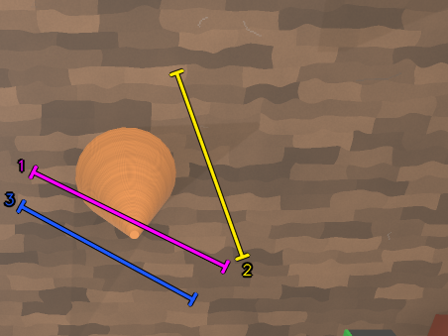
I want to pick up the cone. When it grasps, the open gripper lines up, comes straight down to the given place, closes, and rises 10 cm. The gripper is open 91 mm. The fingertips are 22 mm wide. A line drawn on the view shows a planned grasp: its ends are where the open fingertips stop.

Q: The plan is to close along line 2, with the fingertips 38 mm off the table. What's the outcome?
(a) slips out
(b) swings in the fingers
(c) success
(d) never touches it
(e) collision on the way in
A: d
